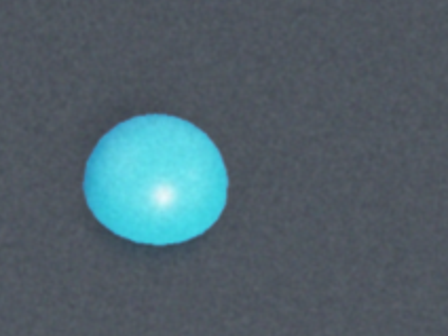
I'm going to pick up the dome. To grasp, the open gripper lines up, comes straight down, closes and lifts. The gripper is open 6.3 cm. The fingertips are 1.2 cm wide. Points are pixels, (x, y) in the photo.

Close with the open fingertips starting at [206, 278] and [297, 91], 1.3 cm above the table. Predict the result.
The fingers miss it, and close on air.
